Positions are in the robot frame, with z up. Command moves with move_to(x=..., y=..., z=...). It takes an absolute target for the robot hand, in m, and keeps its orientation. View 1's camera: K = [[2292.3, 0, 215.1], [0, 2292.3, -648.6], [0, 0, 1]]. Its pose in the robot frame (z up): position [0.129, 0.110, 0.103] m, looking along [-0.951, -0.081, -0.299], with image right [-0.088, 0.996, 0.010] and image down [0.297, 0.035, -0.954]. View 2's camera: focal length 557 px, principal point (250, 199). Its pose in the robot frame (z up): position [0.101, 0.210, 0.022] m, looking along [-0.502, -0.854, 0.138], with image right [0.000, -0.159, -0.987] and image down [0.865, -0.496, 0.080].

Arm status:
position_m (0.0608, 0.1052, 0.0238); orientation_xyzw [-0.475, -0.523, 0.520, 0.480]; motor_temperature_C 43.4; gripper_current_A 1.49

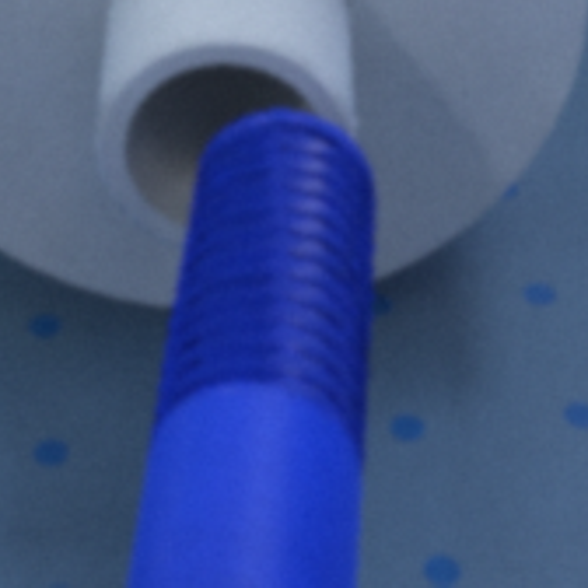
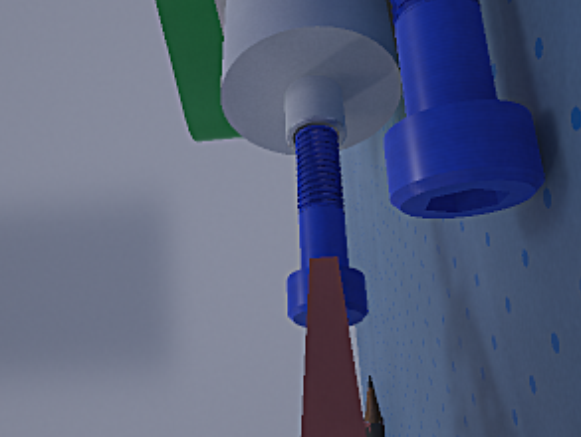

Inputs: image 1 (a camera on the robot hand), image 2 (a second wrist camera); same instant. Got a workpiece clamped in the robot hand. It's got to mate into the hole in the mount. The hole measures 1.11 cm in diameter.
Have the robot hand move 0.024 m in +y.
move_to(x=0.0608, y=0.1292, z=0.0238)

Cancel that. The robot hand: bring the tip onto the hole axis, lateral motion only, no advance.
move_to(x=0.0610, y=0.1019, z=0.0240)

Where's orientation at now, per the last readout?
[-0.475, -0.523, 0.520, 0.480]
